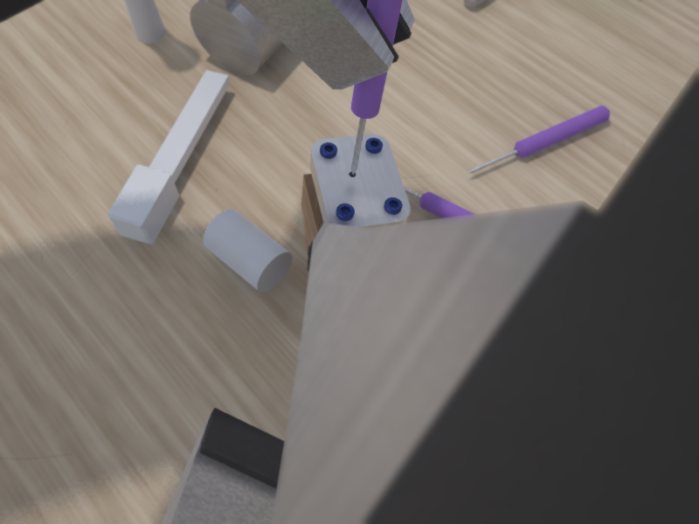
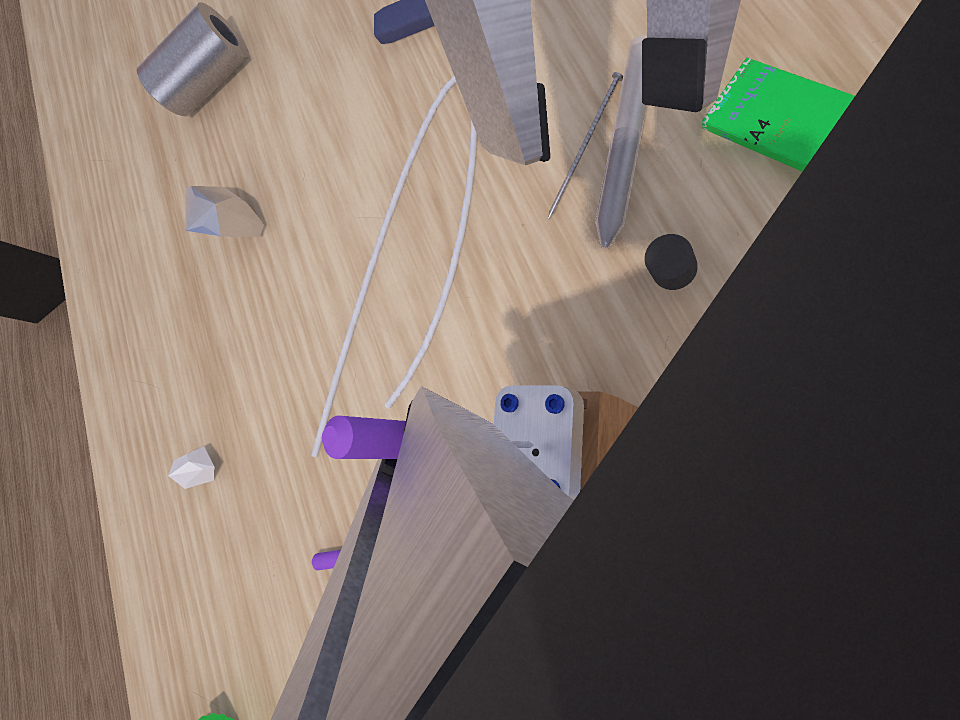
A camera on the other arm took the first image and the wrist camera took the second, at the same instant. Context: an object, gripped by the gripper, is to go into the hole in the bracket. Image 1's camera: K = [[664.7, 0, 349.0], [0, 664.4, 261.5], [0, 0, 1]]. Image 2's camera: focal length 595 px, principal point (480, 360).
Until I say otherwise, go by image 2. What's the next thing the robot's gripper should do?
Move the object 2.0 mm toward the bottom of the picture and 0.6 mm away from the viewer. Then push it straight in.
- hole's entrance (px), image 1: (352, 174)
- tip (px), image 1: (352, 174)
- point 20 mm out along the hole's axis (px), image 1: (360, 131)
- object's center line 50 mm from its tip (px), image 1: (377, 43)
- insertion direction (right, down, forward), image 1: [-0.11, 0.51, 0.85]
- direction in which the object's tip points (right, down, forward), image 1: [-0.11, 0.54, 0.84]
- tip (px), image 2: (533, 445)
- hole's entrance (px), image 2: (535, 452)
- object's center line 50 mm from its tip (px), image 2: (423, 440)
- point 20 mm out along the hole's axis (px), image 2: (500, 449)
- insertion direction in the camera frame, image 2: [0.54, 0.17, 0.82]
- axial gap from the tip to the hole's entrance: 2.7 mm
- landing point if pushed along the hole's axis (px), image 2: (537, 445)
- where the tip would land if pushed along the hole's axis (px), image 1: (352, 179)
